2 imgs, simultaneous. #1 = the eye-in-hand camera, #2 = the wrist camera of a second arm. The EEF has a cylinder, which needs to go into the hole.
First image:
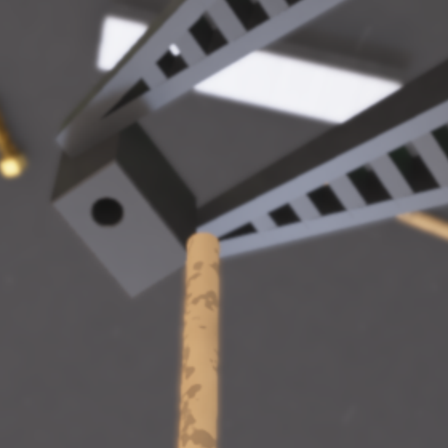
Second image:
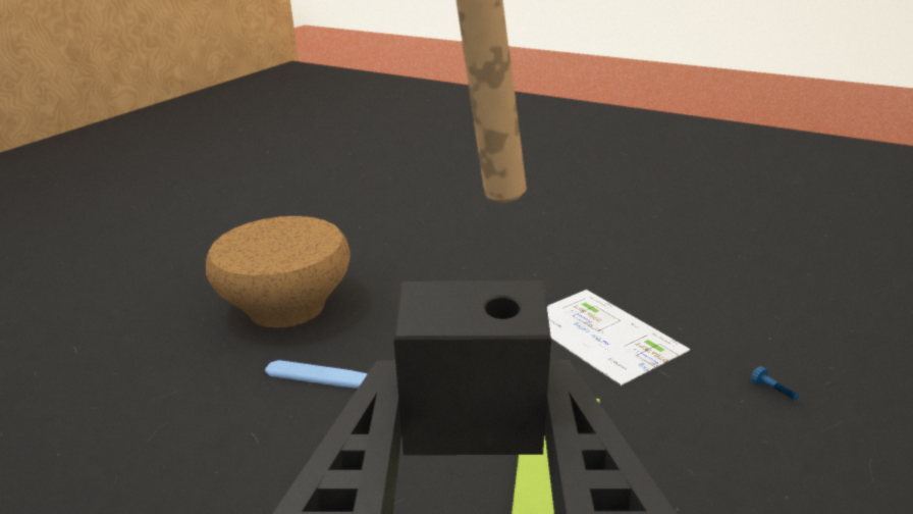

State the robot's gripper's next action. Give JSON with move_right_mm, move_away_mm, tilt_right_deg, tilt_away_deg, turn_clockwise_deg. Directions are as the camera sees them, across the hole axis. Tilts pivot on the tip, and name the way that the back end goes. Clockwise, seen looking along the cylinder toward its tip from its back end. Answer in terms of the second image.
{"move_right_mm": -0.1, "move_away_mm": 18.2, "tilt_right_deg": 8, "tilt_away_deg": -7, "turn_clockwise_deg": 0}
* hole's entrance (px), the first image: (107, 212)
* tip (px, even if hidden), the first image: (203, 242)
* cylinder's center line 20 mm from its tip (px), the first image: (200, 342)
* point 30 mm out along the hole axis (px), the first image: (93, 307)
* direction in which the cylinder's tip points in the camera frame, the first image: [0.03, -0.68, 0.73]
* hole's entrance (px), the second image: (502, 306)
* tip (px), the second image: (506, 195)
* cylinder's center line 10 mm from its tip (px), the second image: (493, 103)
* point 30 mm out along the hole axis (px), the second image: (506, 115)
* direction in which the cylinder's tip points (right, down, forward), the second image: [0.15, 0.87, 0.46]
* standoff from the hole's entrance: 29 mm
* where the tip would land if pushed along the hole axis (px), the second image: (501, 398)
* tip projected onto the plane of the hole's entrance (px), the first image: (203, 155)

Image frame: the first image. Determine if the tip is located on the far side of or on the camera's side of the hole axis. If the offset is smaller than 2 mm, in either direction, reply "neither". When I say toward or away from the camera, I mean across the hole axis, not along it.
camera's side
